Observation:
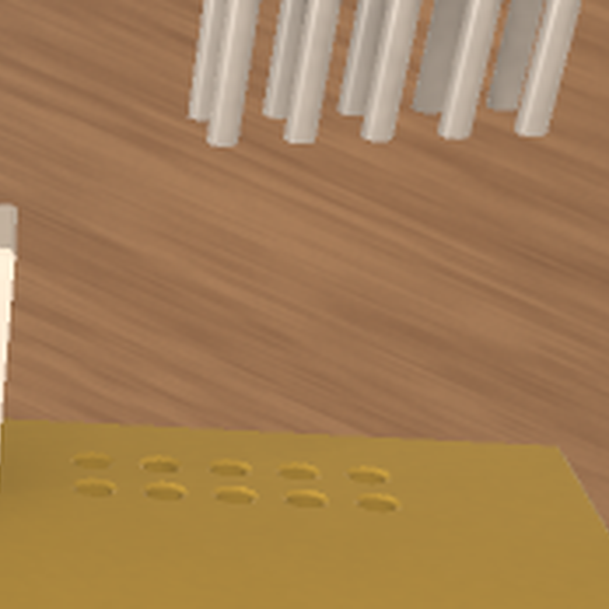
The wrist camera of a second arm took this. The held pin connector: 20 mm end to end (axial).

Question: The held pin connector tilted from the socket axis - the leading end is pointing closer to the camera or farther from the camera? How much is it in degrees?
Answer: 5.0 degrees farther
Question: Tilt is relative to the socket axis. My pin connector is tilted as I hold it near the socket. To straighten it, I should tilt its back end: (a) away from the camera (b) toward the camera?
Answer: a
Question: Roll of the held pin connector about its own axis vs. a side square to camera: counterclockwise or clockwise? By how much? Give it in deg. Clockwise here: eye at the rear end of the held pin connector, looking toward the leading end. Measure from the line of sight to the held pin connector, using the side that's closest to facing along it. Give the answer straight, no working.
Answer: 21.1 degrees counterclockwise
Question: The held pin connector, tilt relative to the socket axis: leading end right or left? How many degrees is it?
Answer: 0.7 degrees left
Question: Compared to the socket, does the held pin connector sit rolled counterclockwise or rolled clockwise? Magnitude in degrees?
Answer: 10.7 degrees counterclockwise
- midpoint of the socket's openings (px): (231, 481)
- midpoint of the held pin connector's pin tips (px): (364, 123)
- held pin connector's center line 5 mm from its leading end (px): (388, 6)
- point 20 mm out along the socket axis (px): (301, 61)
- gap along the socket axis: 1.74 cm
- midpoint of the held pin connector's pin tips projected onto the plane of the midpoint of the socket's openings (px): (297, 483)
